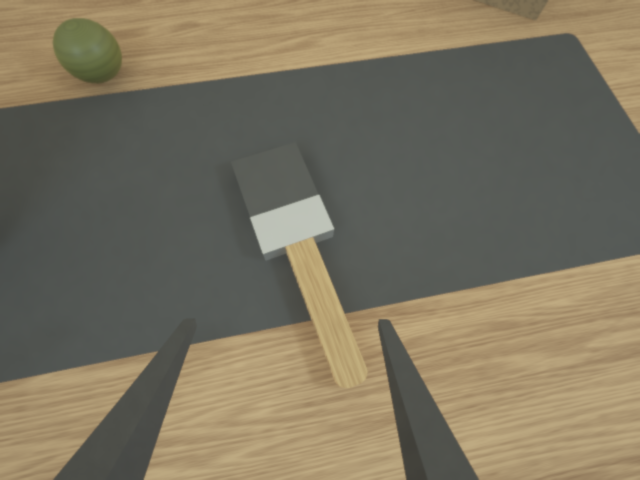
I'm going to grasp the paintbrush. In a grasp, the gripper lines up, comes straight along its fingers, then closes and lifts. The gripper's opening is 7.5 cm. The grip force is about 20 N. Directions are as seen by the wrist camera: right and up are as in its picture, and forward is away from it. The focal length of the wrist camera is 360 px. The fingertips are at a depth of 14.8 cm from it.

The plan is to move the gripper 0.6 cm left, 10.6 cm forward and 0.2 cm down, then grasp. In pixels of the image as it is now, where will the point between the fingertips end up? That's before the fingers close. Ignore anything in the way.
[293, 290]

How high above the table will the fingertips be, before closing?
-3.1 cm

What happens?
A finger hits the paintbrush on the way in.

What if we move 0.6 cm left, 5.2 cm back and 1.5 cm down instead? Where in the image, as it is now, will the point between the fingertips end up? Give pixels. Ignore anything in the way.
[248, 424]

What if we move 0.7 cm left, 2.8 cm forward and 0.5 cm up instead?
[278, 299]

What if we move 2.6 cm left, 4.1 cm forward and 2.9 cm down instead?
[244, 358]

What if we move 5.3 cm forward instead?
[296, 300]

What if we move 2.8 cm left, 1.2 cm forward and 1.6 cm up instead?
[226, 281]

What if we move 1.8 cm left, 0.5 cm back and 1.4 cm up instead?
[240, 291]

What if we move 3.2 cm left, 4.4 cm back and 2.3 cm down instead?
[162, 436]

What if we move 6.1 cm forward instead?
[297, 298]
